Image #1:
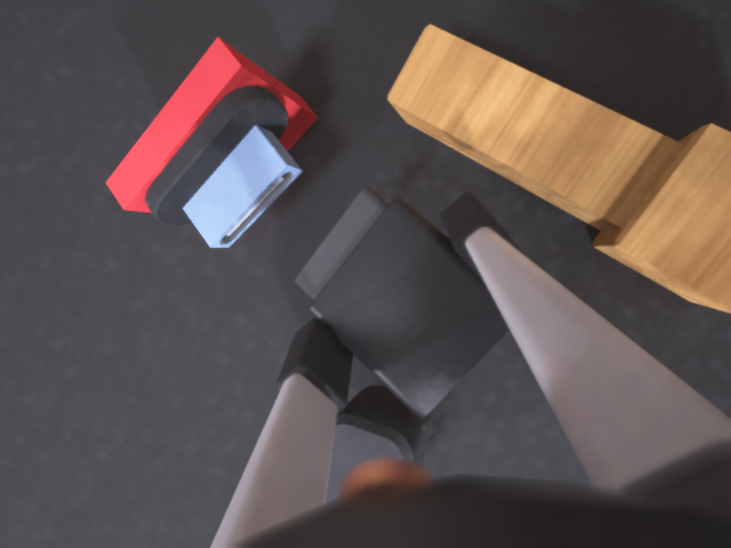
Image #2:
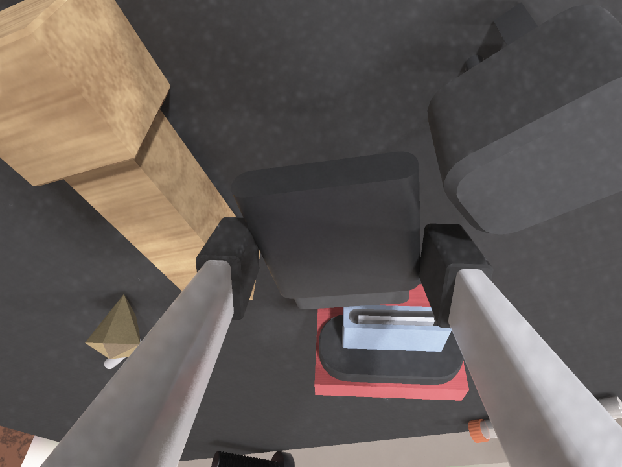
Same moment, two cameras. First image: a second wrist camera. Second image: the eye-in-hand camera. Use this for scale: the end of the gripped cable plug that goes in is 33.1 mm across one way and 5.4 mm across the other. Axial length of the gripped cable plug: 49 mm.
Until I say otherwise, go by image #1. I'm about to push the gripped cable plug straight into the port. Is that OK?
Not yet. Tilt the gripped cable plug's back end 9.3° to the left and 3.9° further from the camera, pivoting on its leading end. Shift the gripped cable plug 0.0126 m to the left and 0.0142 m further from the camera. Then guide it straight in.
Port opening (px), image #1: [255, 209]
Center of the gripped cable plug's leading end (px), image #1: [330, 236]
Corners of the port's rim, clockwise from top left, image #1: [286, 170], [296, 174], [228, 244], [216, 243]
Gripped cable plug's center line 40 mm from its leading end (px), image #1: [444, 339]
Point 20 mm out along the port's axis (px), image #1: [292, 259]
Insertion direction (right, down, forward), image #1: [-0.60, -0.78, 0.17]
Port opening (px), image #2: [396, 317]
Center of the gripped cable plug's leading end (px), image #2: [351, 298]
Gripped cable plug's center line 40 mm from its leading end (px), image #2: [328, 204]
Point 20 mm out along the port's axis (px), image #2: [404, 286]
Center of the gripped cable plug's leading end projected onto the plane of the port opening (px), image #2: [348, 338]
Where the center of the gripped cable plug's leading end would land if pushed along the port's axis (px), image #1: [276, 166]
